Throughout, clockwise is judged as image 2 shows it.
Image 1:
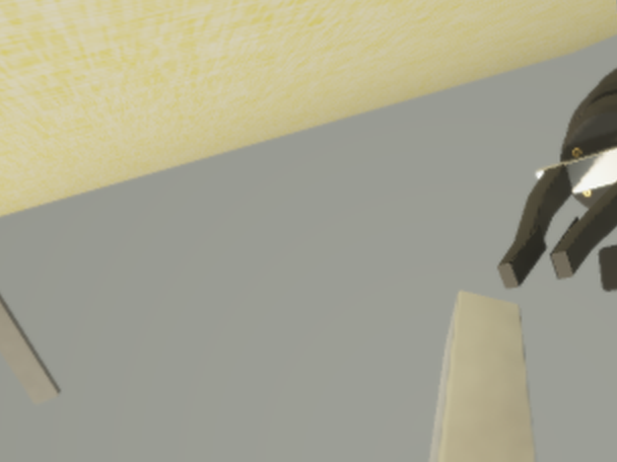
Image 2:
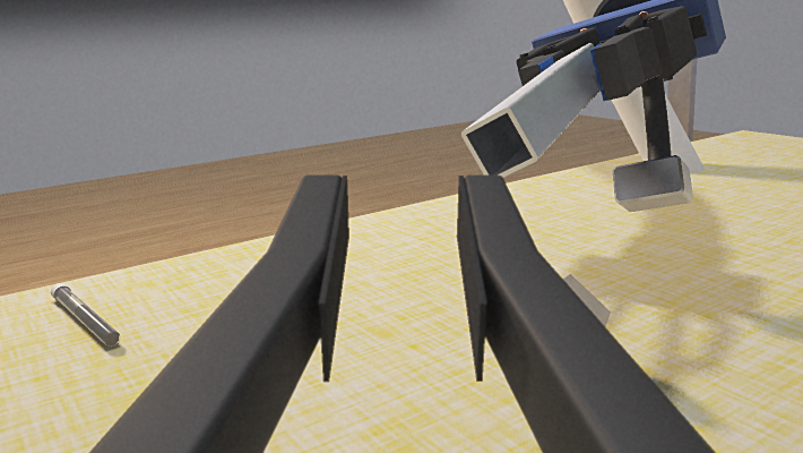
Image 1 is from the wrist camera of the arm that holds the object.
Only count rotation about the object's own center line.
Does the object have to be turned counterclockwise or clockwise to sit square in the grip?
Clockwise
